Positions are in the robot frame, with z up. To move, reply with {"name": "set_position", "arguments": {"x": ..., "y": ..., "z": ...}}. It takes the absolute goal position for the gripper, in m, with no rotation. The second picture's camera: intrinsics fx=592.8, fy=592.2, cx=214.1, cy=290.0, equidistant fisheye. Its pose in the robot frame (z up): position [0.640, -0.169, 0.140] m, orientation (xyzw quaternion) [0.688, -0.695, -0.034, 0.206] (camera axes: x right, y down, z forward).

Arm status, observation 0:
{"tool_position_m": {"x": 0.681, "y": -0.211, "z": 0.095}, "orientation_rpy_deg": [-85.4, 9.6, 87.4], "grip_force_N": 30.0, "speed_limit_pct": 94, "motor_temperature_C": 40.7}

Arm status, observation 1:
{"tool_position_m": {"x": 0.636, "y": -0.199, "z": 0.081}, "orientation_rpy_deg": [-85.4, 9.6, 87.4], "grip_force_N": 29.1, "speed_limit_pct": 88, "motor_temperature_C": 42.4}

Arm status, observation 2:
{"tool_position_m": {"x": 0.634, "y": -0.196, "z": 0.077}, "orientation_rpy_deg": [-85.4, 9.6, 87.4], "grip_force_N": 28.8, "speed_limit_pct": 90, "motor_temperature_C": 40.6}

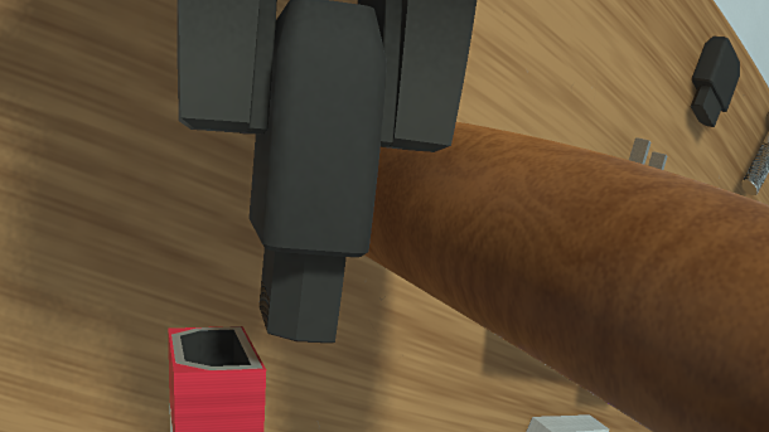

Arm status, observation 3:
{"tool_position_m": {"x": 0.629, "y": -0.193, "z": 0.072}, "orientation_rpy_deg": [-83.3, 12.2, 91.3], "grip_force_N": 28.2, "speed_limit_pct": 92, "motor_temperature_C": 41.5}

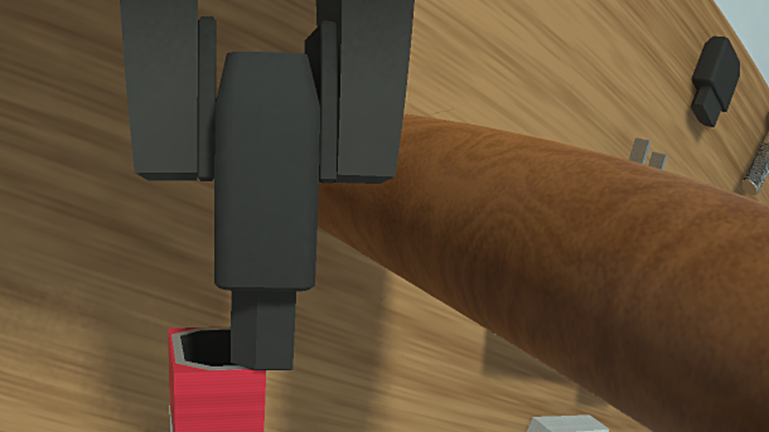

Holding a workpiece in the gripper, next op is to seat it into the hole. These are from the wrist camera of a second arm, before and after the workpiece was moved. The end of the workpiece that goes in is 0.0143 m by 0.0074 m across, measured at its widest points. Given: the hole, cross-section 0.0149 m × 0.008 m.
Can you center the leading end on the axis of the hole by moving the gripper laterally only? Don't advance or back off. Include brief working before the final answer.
Now at {"x": 0.629, "y": -0.193, "z": 0.072}
Move by {"x": 0.000, "y": 0.005, "z": -0.003}
x: 0.629 + 0.000 = 0.629
y: -0.193 + 0.005 = -0.188
z: 0.072 - 0.003 = 0.069
Final answer: {"name": "set_position", "arguments": {"x": 0.629, "y": -0.188, "z": 0.069}}
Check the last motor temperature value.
41.5 C
